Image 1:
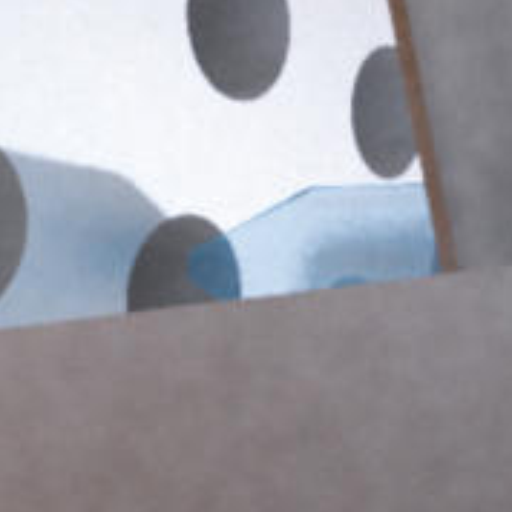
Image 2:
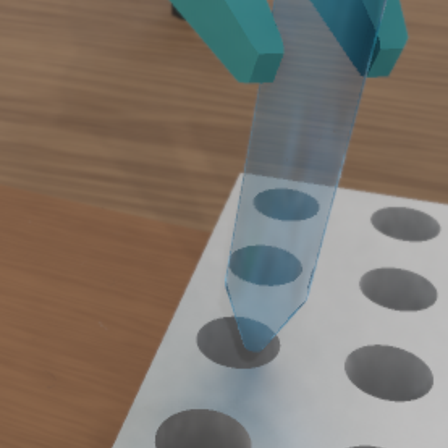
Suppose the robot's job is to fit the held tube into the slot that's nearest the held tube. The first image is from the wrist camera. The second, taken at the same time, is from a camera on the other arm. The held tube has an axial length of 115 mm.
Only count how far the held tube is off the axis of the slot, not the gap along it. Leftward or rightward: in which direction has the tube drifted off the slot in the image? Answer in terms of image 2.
Rightward
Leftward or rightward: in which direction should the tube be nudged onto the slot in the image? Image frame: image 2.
Leftward
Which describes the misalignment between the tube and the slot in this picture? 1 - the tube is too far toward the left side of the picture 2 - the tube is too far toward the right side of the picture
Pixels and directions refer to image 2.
2
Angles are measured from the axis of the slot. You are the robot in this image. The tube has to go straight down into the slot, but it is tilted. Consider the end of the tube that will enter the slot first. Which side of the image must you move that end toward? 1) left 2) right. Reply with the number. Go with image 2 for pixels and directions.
2
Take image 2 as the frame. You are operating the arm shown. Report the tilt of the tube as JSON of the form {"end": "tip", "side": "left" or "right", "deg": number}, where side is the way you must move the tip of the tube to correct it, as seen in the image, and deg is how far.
{"end": "tip", "side": "right", "deg": 3}
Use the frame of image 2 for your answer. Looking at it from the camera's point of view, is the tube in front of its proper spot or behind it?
front
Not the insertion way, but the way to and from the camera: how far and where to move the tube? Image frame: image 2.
1.4 mm farther from the camera
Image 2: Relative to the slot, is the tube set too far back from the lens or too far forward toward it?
Too far forward toward the lens, 1.4 mm.
